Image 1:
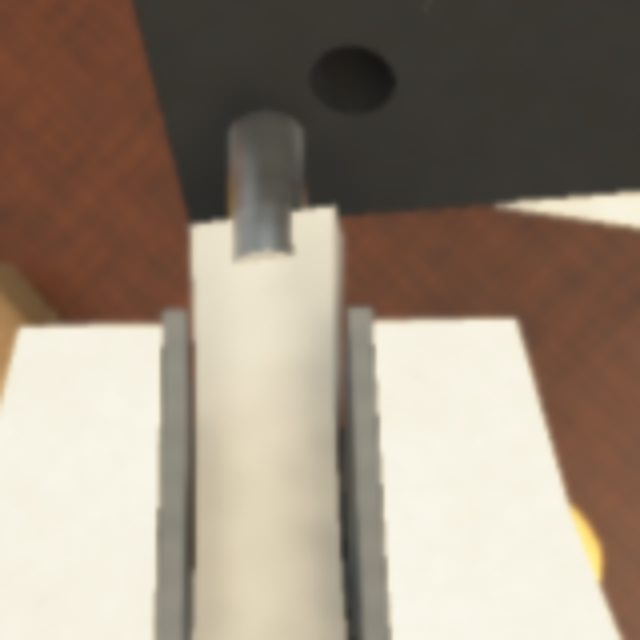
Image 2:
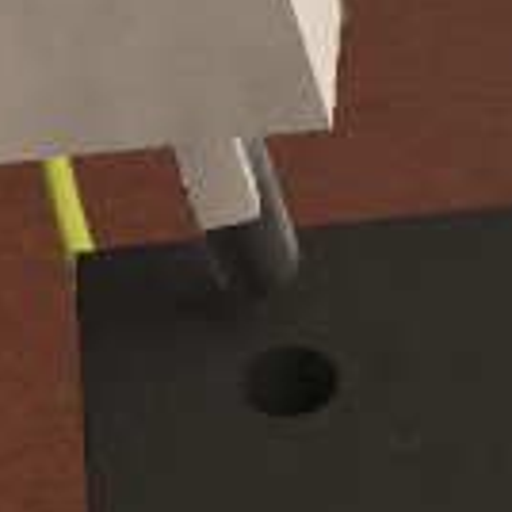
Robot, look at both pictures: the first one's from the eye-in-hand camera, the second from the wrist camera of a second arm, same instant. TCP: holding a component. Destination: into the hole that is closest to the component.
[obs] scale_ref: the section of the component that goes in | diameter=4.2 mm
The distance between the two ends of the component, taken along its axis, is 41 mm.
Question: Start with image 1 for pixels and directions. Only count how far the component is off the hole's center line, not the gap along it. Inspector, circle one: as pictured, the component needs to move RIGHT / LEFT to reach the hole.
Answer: Right
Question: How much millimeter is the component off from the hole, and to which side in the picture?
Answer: 4.4 mm to the left
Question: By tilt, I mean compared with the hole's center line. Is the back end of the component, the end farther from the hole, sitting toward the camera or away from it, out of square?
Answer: Away from it
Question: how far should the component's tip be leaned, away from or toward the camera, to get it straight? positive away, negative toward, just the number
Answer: +8.1°
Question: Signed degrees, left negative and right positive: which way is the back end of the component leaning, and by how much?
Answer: +6.8°
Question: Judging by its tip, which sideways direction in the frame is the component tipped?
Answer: Left
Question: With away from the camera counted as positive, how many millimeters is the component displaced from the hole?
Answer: 2.1 mm
